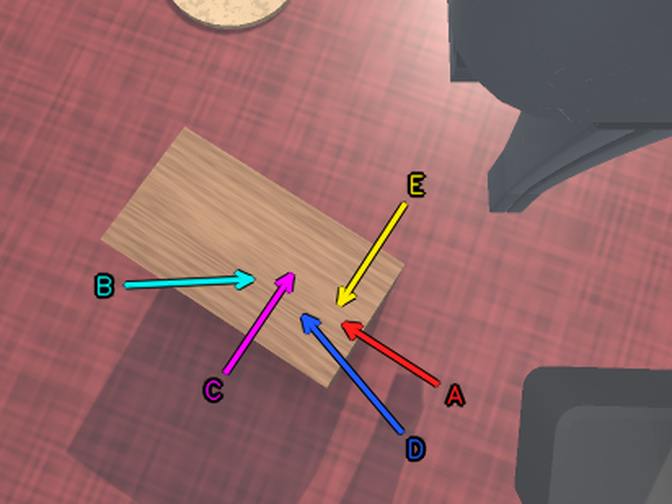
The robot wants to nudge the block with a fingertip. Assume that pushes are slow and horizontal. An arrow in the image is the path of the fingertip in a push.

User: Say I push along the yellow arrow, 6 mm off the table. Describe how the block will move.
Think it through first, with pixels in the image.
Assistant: The push goes from (404, 204) to (340, 303).
In the image, it goes mostly down.
The center of mass is at (267, 270). Projected to the push's height, it's at (277, 282).
The push's line passes right of the center of mass.
Pushing down, right of the center of mass, turns it clockwise.
Answer: It slides, and turns clockwise by about 30° (seen from above).
